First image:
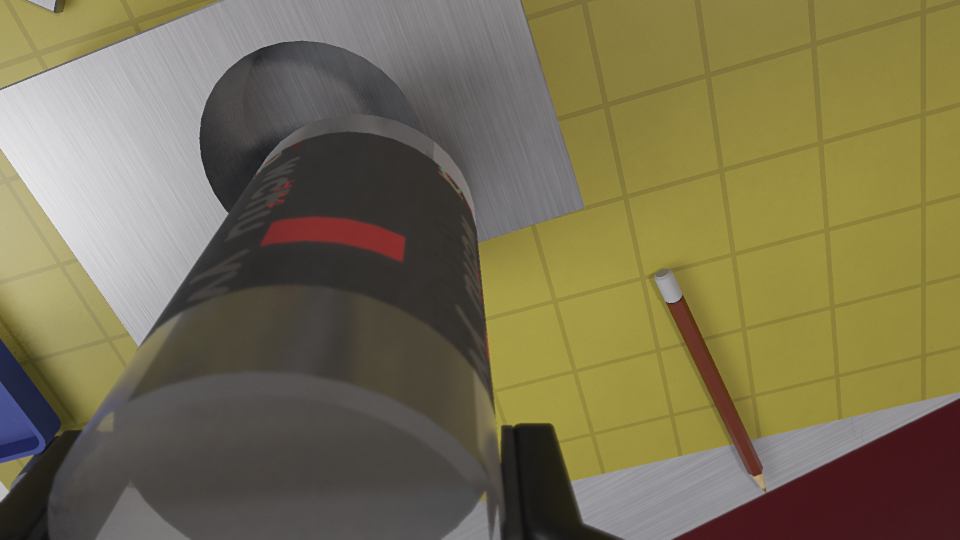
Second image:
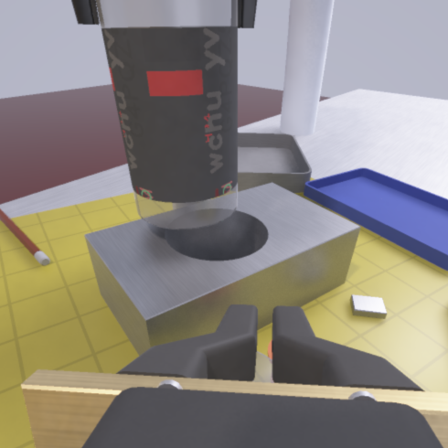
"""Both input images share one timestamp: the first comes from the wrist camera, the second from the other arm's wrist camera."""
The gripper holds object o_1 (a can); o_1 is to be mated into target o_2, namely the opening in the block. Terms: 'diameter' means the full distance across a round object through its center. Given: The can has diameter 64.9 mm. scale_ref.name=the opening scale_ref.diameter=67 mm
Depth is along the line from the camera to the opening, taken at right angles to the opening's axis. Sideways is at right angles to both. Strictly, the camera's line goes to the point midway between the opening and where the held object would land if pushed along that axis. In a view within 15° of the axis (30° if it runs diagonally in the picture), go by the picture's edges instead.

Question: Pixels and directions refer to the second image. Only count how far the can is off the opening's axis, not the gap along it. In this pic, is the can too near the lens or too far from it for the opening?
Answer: Too far
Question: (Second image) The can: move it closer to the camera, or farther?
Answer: Closer
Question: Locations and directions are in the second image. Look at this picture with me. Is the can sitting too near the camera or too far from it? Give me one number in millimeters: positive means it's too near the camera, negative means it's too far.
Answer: -12.3 mm
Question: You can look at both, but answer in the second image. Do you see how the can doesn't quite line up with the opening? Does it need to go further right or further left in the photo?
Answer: It needs to go further right.
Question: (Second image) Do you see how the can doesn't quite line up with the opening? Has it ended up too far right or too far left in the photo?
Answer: It's ended up too far left.
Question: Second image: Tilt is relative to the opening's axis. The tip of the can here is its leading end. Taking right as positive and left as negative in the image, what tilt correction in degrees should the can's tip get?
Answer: -2°
